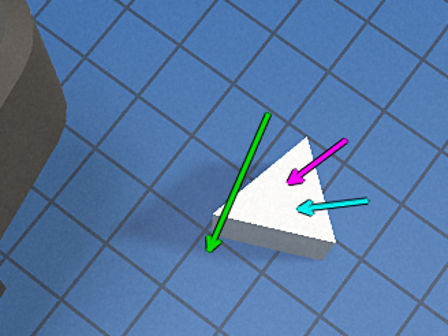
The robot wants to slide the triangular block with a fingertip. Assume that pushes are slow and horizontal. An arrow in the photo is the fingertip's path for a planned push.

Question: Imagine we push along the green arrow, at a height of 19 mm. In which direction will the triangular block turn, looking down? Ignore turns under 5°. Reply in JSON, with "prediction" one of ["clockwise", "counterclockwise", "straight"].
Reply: {"prediction": "counterclockwise"}
